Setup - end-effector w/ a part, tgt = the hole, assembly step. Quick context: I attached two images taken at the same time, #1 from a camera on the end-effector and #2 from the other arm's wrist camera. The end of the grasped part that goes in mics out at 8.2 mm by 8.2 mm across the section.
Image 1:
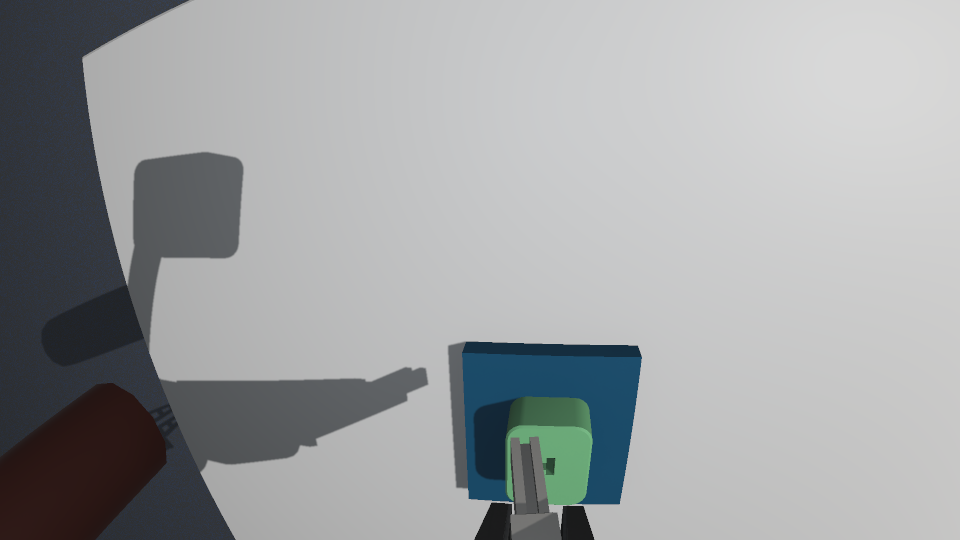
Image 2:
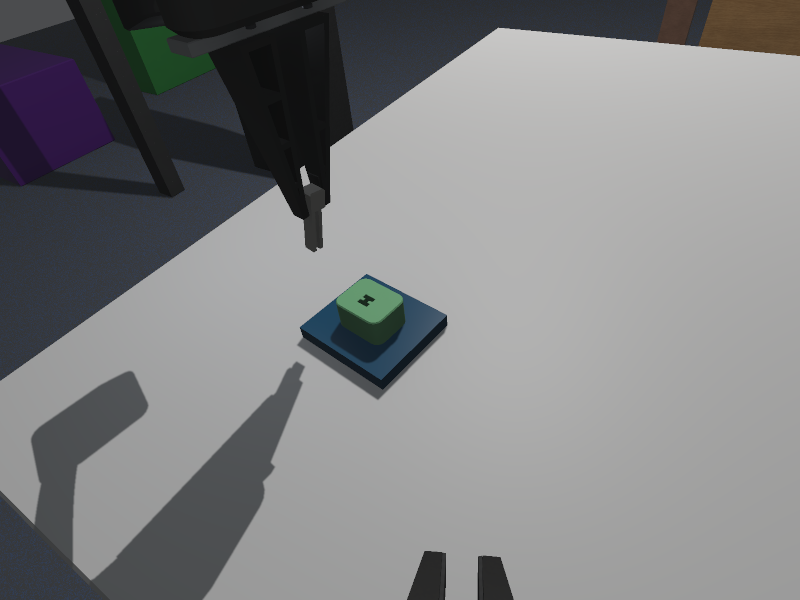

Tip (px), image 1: (524, 447)
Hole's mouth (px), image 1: (542, 466)
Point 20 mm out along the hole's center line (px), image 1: (541, 501)
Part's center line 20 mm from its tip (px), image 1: (529, 497)
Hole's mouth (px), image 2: (366, 300)
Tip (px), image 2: (314, 247)
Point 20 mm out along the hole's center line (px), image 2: (362, 278)
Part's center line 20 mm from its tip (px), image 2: (312, 221)
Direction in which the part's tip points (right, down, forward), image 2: [-0.08, 0.74, 0.67]
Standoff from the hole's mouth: 34 mm
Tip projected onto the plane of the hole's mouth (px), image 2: (324, 285)
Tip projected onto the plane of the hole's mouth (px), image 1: (529, 389)
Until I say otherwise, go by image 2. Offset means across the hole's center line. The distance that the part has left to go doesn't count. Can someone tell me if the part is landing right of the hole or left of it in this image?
It's landing left of it.
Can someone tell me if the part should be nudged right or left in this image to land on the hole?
It should be nudged right.
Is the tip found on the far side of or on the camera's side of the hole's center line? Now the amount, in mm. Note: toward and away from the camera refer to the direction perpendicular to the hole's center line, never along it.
25 mm to the far side
